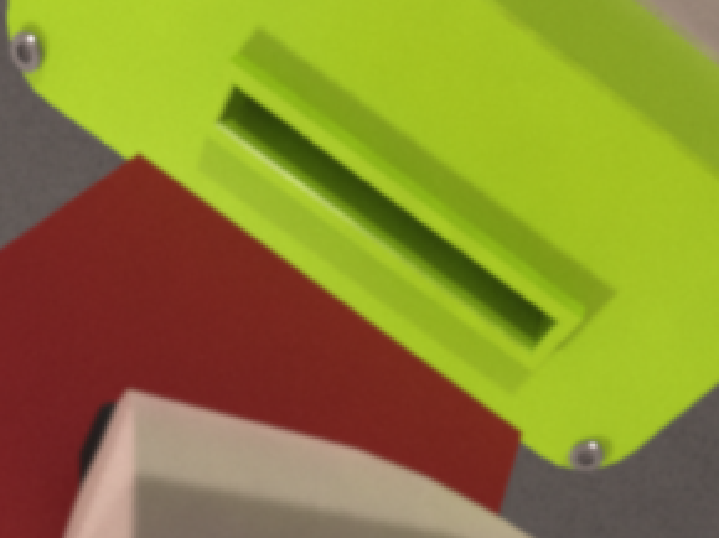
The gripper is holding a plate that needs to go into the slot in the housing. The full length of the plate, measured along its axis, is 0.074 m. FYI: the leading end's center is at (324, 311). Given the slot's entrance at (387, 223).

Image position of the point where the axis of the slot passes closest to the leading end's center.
(325, 311)
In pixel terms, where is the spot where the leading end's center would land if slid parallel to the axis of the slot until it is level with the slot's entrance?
(387, 223)
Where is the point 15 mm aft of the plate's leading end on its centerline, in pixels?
(285, 367)
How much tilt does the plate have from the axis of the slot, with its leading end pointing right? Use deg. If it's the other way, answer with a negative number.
0
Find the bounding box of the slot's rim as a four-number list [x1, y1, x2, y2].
[217, 85, 558, 352]
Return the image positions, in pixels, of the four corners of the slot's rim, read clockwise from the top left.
(233, 85), (558, 323), (531, 352), (217, 123)
